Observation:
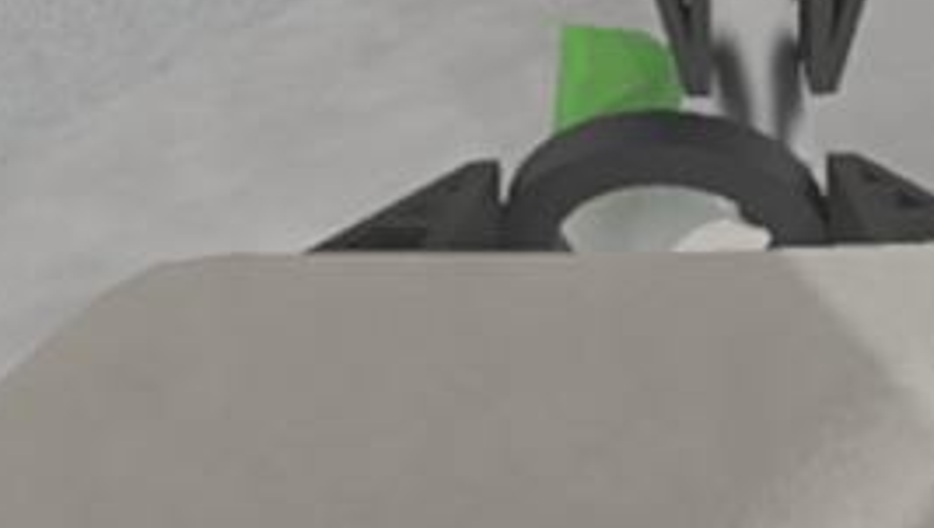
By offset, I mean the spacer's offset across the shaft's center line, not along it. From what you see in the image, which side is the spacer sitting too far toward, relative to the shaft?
The left
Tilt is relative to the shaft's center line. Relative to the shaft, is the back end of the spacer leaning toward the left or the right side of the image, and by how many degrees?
Toward the left side, 3 degrees
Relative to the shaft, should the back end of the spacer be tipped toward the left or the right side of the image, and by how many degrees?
Toward the right side, 3 degrees
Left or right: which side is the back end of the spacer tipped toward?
Left
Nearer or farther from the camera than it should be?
nearer
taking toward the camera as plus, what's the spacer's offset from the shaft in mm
+2.2 mm
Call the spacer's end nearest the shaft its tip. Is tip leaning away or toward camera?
toward
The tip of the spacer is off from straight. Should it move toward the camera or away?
away
